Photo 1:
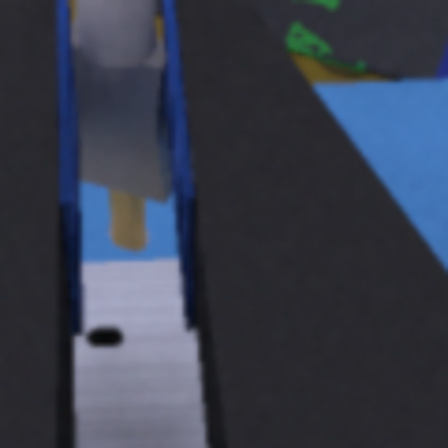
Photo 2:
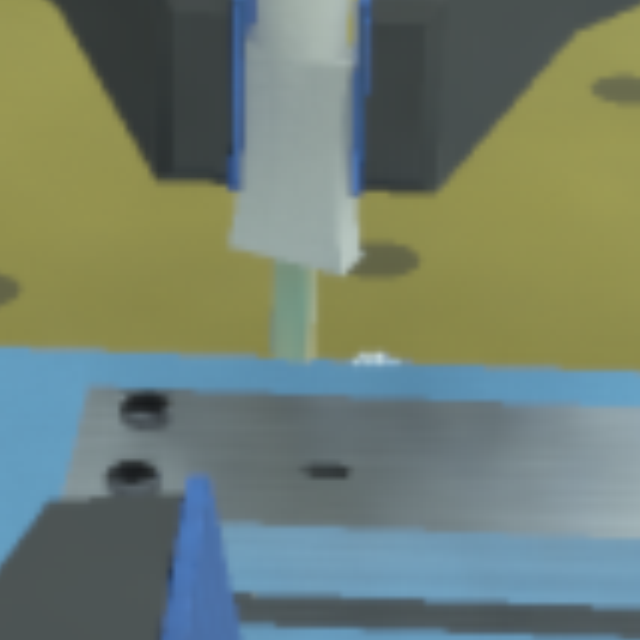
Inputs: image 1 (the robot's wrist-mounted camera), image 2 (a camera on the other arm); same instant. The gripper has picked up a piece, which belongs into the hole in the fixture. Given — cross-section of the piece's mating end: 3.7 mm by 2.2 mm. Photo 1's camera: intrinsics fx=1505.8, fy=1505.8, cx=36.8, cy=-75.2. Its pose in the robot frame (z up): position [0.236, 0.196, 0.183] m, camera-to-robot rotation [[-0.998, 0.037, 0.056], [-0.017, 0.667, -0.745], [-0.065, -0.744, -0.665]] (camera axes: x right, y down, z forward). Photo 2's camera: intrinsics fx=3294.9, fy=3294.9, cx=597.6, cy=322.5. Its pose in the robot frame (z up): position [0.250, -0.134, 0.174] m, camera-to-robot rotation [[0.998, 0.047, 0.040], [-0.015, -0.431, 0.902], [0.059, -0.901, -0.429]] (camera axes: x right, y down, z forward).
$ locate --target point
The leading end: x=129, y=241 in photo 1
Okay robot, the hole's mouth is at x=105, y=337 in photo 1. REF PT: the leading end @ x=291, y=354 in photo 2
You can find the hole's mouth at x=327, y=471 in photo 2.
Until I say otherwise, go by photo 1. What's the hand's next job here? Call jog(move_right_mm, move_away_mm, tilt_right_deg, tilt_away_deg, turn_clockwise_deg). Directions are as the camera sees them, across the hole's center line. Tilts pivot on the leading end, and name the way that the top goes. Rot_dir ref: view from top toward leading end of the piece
jog(-3.0, -3.2, 1, -4, -23)
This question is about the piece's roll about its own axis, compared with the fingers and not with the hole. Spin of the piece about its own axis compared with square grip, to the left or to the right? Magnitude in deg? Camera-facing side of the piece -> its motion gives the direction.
Hard to tell from this view: somewhere between 37 degrees left and 9 degrees left. I'd look again from closer, or from another side.
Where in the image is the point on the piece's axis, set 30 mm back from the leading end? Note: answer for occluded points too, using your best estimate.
x=116, y=20
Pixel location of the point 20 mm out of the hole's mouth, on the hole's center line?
x=97, y=220
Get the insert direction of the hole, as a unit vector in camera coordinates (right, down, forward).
[0.07, 0.74, 0.66]
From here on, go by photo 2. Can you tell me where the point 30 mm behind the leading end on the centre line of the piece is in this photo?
x=302, y=10
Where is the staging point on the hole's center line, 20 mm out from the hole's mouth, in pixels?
x=333, y=250
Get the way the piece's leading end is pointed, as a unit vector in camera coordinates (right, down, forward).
[-0.07, 0.87, 0.49]
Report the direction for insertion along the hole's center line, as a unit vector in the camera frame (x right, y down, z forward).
[-0.06, 0.90, 0.43]
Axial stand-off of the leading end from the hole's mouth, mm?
12 mm
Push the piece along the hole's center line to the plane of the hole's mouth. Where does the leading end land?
x=288, y=488
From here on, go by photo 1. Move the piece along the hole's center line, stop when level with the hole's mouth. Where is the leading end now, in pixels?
x=131, y=310
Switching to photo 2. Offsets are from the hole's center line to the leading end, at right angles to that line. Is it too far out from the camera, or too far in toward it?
Too far in toward the camera, 3 mm.
